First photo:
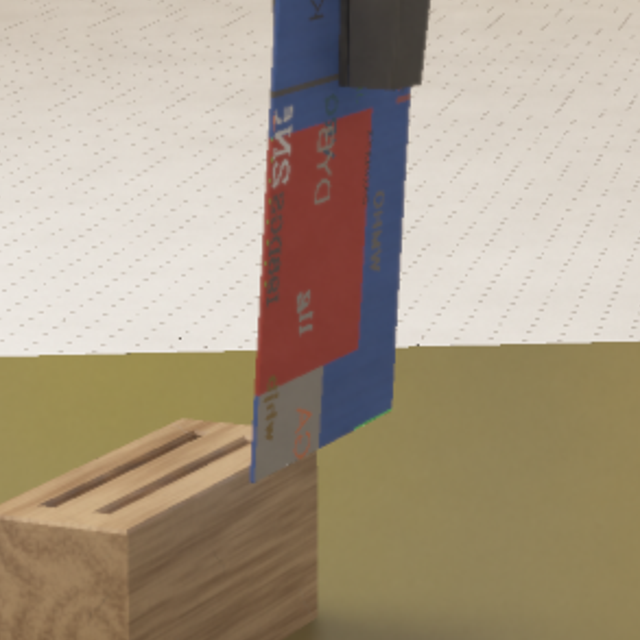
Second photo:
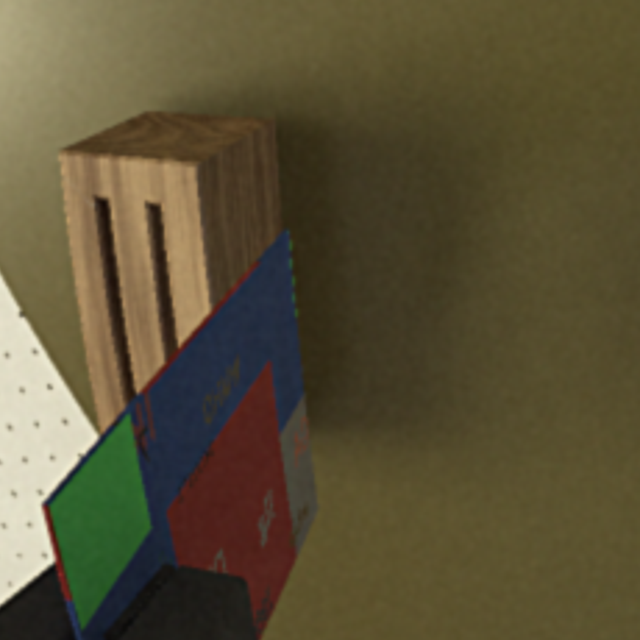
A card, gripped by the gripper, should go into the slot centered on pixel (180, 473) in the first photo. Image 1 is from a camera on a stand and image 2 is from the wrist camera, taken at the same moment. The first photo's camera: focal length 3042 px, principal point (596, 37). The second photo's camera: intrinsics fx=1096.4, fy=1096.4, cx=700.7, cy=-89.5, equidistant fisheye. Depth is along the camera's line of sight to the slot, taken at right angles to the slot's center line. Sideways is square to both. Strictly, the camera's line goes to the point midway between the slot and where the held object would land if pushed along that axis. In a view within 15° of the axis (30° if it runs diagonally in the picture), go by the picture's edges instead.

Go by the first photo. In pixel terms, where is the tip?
(323, 445)
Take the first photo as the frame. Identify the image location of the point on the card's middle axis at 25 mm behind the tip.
(331, 310)
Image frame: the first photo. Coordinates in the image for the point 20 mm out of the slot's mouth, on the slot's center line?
(179, 366)
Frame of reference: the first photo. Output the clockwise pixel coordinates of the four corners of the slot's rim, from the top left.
(96, 511), (245, 436), (256, 437), (108, 513)
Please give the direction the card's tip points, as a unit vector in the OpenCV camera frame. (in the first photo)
[-0.07, 0.99, 0.15]
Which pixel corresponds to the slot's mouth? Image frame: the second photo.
(171, 348)
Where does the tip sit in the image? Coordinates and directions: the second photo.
(300, 377)
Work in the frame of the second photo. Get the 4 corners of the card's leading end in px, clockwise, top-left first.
(285, 237), (290, 237), (317, 502), (313, 502)
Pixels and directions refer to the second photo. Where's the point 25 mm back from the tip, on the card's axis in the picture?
(257, 448)
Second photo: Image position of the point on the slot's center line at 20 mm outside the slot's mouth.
(122, 393)
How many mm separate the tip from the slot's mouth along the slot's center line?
8 mm
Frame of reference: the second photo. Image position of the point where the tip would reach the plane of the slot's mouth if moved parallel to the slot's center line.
(314, 359)
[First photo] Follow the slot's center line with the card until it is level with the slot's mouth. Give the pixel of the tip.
(324, 487)
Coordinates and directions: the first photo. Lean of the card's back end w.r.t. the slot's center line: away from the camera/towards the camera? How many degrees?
2.1° towards
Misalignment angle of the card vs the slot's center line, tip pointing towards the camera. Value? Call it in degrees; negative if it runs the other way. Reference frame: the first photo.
-2.1
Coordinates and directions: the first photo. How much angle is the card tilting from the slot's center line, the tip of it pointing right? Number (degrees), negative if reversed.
-3.4
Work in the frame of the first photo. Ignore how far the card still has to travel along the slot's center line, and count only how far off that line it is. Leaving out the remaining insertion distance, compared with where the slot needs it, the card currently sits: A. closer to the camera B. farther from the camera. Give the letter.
A
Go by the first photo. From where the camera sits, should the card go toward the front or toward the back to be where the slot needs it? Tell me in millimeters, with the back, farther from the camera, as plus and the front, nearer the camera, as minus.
+12 mm
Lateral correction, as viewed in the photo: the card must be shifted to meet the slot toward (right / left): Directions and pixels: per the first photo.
Left
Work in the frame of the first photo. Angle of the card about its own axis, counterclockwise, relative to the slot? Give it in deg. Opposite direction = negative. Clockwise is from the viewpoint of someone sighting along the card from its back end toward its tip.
-0.8
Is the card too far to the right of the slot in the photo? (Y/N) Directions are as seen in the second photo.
Y
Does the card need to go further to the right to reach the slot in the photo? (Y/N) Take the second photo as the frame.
N
